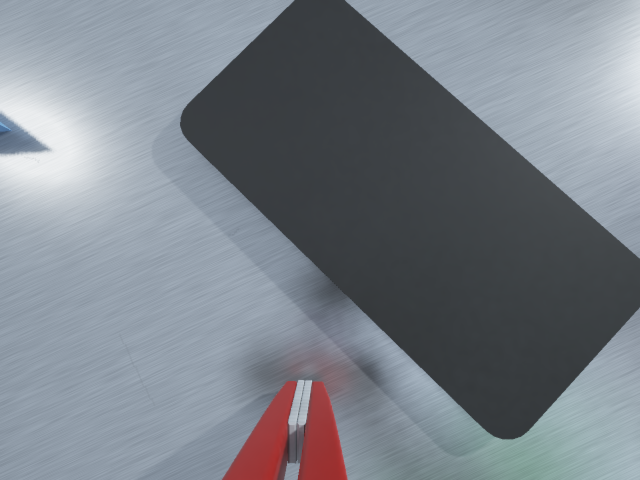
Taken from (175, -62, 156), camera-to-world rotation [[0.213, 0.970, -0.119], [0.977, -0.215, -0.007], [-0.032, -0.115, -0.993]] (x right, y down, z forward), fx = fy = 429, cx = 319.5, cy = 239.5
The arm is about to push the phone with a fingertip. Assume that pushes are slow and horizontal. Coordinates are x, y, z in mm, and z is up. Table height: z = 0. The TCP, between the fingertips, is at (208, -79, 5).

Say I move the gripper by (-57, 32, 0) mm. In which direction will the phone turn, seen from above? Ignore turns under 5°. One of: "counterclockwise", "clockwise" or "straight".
clockwise

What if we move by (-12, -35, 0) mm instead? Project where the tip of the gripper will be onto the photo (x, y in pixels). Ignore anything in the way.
(199, 383)

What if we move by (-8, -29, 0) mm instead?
(218, 390)
